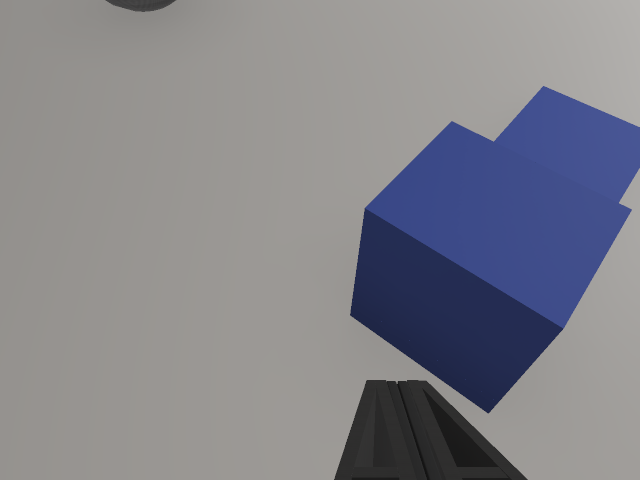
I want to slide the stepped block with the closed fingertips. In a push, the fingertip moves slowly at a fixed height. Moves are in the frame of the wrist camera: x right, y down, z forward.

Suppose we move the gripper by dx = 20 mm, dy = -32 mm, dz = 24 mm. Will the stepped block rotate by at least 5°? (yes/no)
no

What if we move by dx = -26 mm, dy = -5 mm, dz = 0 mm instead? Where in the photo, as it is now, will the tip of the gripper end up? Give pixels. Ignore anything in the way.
[259, 396]
